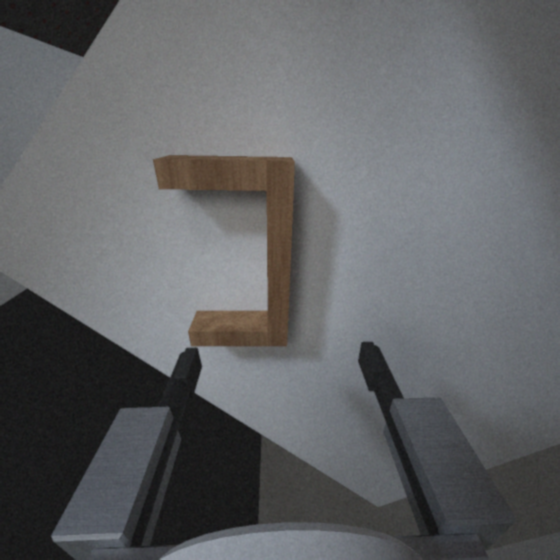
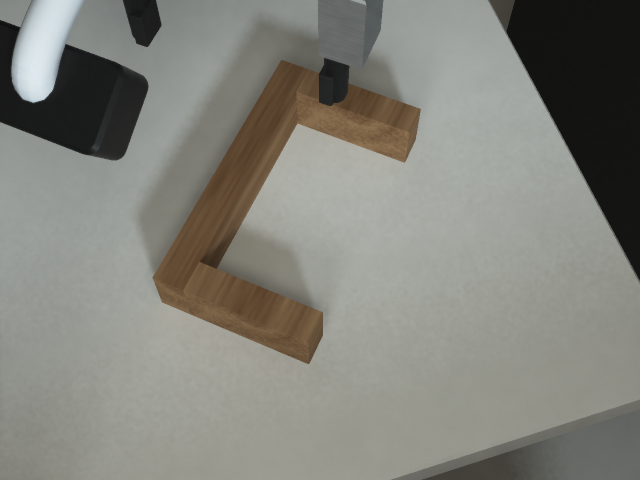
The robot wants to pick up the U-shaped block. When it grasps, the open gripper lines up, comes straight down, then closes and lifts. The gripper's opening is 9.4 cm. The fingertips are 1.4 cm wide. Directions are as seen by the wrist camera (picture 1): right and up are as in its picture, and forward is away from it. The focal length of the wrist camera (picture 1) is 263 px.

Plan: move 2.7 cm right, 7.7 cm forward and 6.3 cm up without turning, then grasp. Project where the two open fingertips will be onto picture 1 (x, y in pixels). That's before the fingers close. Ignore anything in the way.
(257, 259) and (363, 256)

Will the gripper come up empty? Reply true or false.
false

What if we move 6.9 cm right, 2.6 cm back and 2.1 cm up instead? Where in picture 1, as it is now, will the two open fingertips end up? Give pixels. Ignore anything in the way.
(324, 330) and (514, 324)

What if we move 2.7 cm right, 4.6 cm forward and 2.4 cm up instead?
(253, 307) and (375, 303)

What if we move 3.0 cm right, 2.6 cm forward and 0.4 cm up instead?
(255, 339) and (390, 335)

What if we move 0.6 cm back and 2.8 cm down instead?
(197, 409) and (362, 403)

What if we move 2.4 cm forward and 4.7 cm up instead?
(210, 277) and (348, 272)

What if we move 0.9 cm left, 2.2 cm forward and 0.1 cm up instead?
(197, 346) and (336, 341)

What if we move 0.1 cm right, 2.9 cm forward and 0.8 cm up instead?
(214, 333) and (347, 328)

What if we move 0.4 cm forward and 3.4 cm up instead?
(202, 298) and (357, 293)
